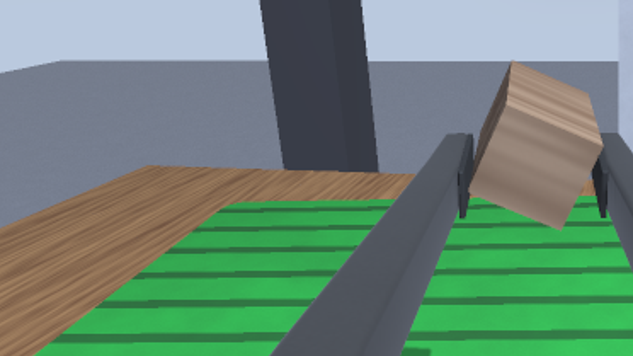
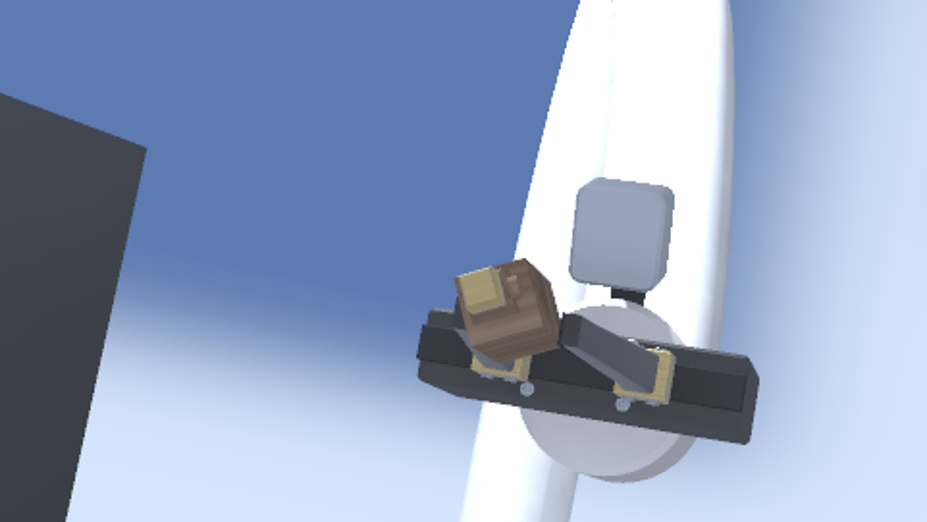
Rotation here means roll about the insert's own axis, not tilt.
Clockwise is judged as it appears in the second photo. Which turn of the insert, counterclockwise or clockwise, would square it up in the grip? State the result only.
clockwise

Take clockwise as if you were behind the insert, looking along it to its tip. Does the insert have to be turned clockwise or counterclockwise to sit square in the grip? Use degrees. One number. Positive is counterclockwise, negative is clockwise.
24

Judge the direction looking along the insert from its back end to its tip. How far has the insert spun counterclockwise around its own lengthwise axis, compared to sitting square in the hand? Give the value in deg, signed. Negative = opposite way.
-24

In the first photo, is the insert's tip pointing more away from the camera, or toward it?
away

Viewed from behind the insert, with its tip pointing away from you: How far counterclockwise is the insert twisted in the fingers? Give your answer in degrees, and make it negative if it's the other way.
-24
